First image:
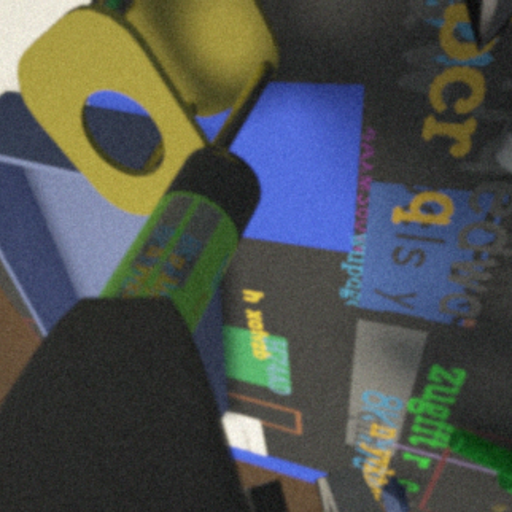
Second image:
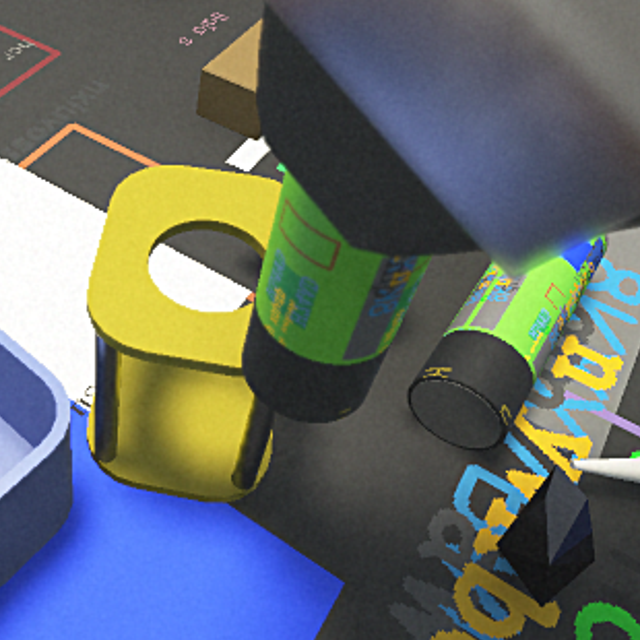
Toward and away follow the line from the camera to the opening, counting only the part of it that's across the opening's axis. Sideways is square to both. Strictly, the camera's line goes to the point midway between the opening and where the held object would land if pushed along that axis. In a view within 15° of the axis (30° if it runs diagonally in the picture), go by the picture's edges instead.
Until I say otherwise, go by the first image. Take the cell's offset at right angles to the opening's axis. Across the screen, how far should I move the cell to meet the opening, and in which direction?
25.8 mm to the left
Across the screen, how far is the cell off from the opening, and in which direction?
25.8 mm to the right
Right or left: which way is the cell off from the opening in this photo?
It's off to the right.
